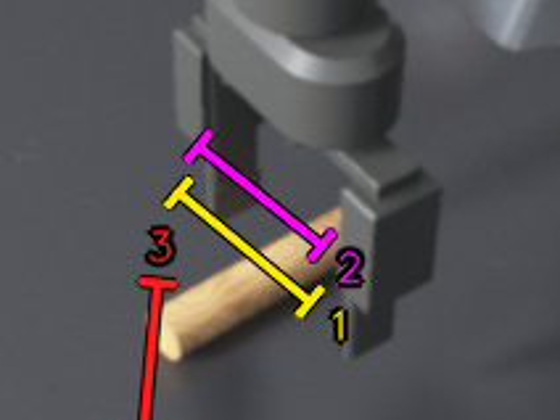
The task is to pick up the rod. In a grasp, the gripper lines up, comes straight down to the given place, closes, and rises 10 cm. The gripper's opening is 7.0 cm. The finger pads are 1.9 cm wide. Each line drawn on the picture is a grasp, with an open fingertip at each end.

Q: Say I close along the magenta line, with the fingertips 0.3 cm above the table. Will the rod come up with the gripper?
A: No
